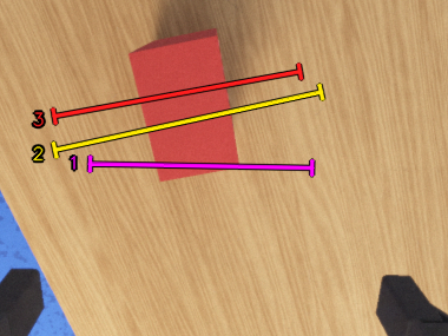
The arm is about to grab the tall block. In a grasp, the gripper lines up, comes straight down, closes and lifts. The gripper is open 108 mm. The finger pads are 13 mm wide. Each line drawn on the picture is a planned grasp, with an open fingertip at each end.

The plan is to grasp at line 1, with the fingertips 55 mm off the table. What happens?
It slips out as the fingers close.
